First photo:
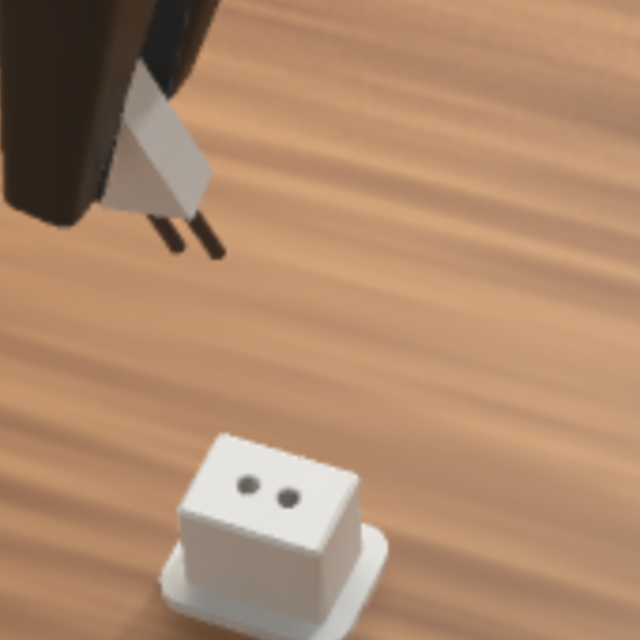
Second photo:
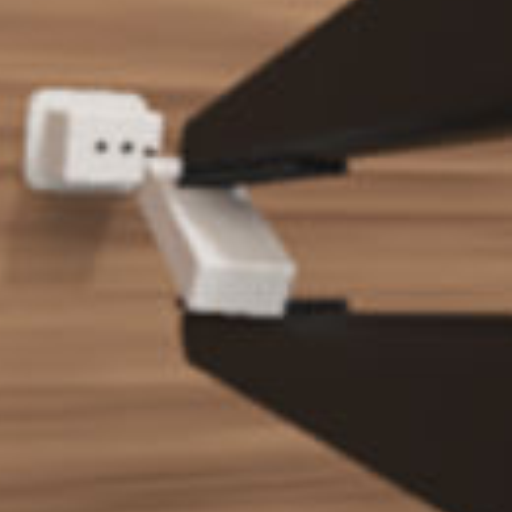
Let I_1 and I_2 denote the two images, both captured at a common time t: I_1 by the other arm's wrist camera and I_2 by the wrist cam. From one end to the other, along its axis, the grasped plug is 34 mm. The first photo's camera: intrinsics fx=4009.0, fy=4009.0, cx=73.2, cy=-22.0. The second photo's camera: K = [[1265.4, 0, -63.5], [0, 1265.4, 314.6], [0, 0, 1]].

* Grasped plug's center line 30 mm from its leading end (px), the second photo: [230, 268]
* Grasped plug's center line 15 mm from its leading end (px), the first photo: [125, 143]
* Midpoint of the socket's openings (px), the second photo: [114, 148]
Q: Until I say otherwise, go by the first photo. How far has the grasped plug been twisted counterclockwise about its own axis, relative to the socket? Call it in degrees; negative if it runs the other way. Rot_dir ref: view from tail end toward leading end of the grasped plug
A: 0
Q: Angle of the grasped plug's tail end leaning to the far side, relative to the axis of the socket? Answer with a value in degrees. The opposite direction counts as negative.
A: -7
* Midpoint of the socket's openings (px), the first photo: [267, 491]
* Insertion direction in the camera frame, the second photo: [-0.26, -0.21, 0.94]
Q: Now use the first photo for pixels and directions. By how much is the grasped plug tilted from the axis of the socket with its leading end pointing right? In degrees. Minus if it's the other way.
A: 18
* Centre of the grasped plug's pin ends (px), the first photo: [197, 249]
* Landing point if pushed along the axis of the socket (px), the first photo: [218, 459]
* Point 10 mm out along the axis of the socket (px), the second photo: [147, 156]
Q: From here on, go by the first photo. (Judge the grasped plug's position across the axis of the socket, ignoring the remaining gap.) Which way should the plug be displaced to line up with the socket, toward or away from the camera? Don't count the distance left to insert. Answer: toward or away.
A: toward
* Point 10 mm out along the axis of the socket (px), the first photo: [261, 410]
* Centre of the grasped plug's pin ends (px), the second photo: [165, 153]
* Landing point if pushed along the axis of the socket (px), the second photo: [78, 134]
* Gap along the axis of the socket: 25 mm
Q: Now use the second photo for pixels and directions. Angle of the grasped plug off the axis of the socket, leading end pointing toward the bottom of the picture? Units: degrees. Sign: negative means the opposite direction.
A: -16
